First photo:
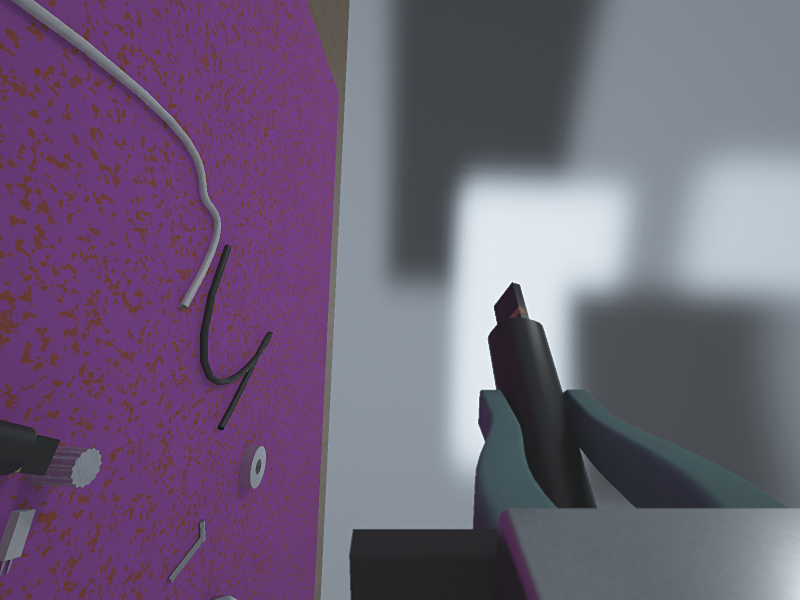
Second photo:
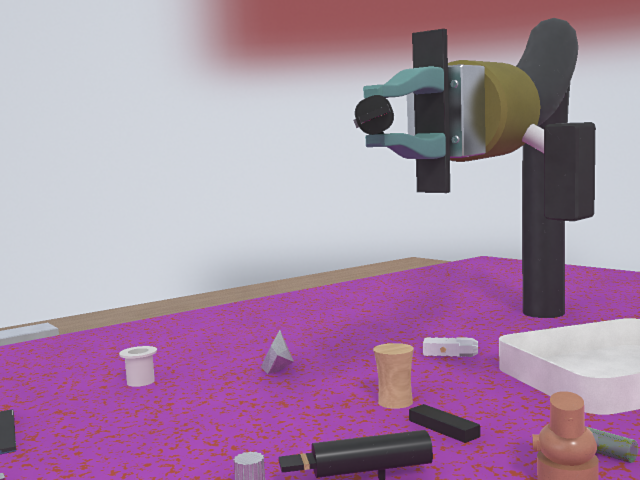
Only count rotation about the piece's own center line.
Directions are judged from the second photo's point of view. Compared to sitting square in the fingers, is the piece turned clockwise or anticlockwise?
anticlockwise
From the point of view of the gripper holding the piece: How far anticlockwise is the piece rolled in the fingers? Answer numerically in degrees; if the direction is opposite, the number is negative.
-19
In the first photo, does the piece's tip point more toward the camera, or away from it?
away
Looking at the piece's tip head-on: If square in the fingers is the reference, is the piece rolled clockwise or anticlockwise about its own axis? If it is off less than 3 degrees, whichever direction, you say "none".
anticlockwise
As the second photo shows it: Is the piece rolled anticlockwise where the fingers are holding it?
yes
